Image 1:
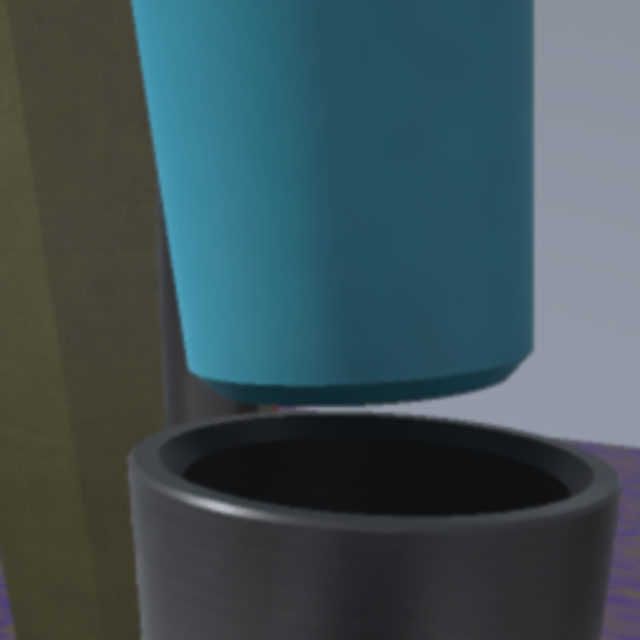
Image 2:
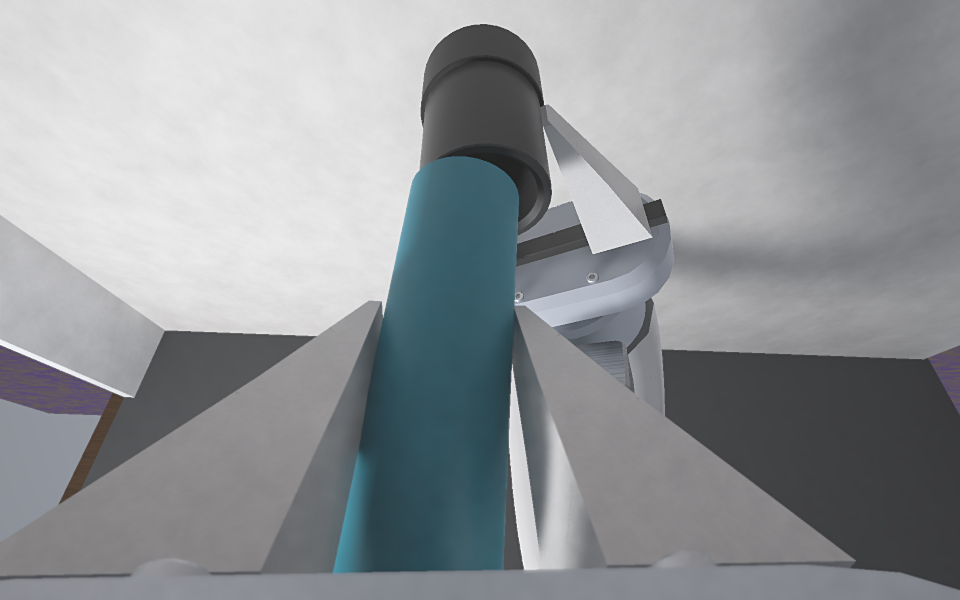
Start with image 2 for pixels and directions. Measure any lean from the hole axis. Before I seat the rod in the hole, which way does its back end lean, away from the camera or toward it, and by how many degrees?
Away from the camera, by 3 degrees.

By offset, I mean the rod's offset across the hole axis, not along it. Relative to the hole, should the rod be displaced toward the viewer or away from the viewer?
Away from the viewer

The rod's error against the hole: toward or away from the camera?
Toward

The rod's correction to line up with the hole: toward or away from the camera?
Away

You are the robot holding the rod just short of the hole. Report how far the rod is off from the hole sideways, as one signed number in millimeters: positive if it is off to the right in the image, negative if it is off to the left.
-5.5 mm

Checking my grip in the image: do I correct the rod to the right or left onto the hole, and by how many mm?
Right, 5.5 mm

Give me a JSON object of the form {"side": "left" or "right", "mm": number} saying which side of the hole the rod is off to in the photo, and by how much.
{"side": "left", "mm": 5.5}

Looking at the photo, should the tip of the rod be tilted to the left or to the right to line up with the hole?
To the left.

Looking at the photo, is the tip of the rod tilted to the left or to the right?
To the right.

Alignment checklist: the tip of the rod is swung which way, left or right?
right
